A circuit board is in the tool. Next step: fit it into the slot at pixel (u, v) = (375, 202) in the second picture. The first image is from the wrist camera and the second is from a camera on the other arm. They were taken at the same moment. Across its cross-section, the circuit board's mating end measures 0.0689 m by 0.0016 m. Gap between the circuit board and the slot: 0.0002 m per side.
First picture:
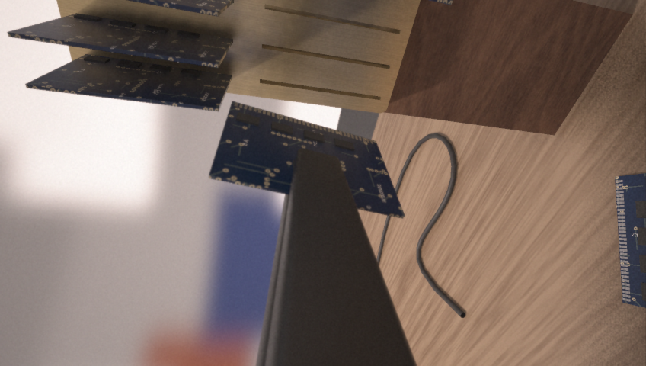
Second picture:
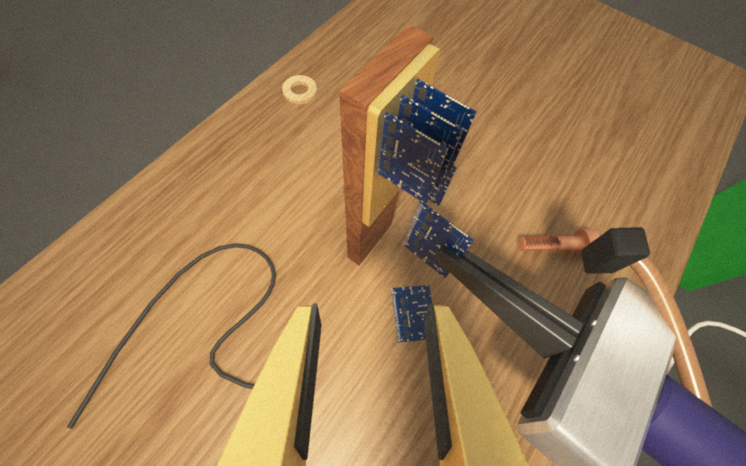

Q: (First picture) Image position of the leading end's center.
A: (308, 123)
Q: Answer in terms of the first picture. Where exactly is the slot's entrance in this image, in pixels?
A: (322, 90)
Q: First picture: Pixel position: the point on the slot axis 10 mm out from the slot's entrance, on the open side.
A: (324, 96)
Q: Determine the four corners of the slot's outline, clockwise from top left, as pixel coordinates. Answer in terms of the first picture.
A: (261, 79), (379, 96), (378, 99), (261, 83)
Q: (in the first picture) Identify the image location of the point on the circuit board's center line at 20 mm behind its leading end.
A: (310, 147)
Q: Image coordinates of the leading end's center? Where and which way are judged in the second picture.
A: (410, 224)
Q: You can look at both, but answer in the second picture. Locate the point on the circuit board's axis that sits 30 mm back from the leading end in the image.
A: (438, 245)
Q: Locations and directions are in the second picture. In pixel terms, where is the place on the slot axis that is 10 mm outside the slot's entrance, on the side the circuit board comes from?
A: (384, 208)
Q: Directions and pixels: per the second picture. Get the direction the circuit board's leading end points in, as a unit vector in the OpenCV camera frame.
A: [-0.76, -0.61, 0.24]
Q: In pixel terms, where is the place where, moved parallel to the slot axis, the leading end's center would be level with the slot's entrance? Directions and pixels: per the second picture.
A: (373, 200)
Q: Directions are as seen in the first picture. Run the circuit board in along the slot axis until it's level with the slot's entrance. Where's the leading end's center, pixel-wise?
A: (303, 93)
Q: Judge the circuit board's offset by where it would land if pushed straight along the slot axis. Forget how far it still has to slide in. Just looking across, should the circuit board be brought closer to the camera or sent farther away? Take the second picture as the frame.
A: farther away
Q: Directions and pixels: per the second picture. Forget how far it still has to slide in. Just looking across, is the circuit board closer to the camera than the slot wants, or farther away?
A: closer
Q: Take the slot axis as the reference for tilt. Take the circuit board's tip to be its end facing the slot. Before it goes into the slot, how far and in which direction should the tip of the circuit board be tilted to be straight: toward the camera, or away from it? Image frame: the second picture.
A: 3° toward the camera
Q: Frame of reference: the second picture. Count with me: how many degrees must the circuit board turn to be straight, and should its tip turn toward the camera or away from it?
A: 3 degrees, toward the camera.
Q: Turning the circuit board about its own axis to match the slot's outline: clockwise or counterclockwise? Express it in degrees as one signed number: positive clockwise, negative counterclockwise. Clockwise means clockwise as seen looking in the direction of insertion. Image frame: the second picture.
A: -9
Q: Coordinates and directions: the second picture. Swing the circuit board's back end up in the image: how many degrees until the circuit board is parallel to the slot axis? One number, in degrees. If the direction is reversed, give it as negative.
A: +4
